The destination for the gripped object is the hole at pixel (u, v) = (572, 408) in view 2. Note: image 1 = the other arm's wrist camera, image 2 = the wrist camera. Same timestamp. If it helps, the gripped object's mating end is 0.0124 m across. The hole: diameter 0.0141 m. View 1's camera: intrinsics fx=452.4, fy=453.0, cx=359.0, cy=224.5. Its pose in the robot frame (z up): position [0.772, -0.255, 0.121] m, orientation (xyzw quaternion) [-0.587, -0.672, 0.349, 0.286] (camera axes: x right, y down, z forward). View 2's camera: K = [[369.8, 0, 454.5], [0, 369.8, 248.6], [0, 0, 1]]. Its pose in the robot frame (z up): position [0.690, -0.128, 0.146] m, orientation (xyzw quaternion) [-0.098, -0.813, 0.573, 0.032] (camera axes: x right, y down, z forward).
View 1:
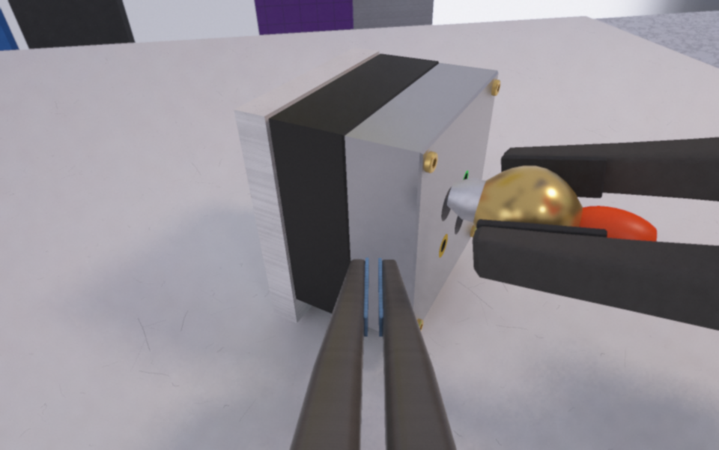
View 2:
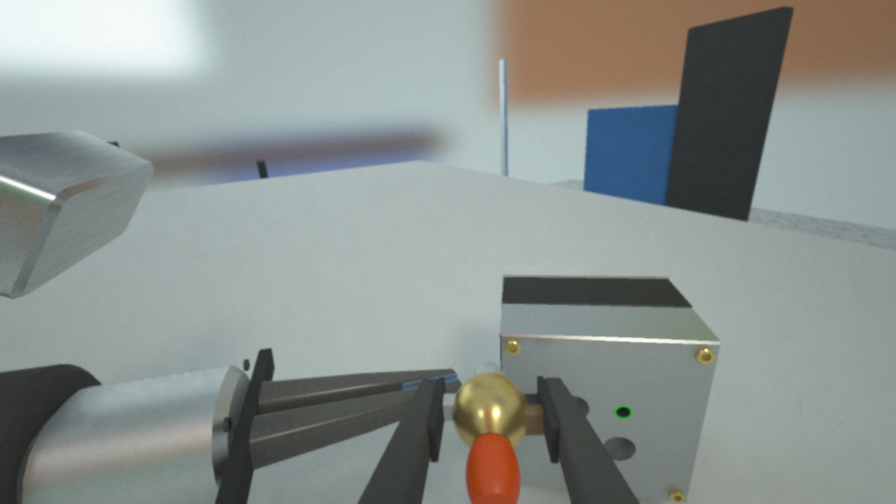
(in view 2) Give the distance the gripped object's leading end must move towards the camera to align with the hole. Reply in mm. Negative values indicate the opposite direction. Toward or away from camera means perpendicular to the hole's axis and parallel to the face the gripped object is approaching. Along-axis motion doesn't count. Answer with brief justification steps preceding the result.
View 2: tip at (488, 368), hole at (572, 408)
View 1: tip at (450, 193), hole at (447, 203)
Let g be the gap along the axis, d the offset away from view 2's camera, and s the offset to the right in view 2
s ≈ -33.4 mm
In view 2 it looks -16.7 mm out along the axis: 0.69 g + 0.72 d + 0.1 s = -16.7
In view 1 it looks 0.0 mm out along the axis: 0.97 g + 0.15 d + 0.19 s = 0.0
Solving: g = 11.0 mm, d = -29.1 mm
=> -29.1
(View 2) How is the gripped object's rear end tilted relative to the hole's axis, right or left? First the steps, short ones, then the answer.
Tip at (488, 368)
30 mm back along its center line: (491, 434)
If it were straight, that would be at (481, 427)
The difference has a component of 8.7 px right
At about 3.06 px/mm, that's 8.7 / 3.06 = 2.8 mm
Its rear end leans asin(2.8 / 30) = 5° that way, so its tip points left
=> Right
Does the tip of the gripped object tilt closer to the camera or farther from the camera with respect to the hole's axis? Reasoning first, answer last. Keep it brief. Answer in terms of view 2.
Tip at (488, 368)
30 mm back along its center line: (491, 434)
If it were straight, that would be at (481, 427)
The difference has a component of 6.9 px farther from the camera
At about 2.38 px/mm, that's 6.9 / 2.38 = 2.9 mm
Its rear end leans asin(2.9 / 30) = 6° that way, so its tip points closer to the camera
=> Closer
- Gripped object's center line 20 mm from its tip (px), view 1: (520, 213)
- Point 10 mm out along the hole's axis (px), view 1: (472, 210)
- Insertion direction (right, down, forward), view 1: [-0.87, -0.27, 0.41]
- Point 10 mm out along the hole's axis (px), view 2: (575, 426)
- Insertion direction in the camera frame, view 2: [0.16, -0.35, 0.92]
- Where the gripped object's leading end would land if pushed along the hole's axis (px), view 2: (490, 351)
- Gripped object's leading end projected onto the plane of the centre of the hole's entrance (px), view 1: (415, 184)
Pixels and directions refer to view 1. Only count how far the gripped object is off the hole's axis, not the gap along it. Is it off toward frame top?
Yes
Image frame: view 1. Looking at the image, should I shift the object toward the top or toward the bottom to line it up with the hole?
Shift it toward the bottom of the image.
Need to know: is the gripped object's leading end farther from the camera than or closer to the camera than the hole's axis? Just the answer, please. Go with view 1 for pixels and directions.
Closer
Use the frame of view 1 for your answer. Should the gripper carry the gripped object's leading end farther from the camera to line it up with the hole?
Yes
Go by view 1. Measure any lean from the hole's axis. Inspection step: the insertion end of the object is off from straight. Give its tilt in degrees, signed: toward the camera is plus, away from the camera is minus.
8°
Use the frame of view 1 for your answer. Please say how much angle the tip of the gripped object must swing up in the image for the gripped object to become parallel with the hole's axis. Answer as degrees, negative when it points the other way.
-1
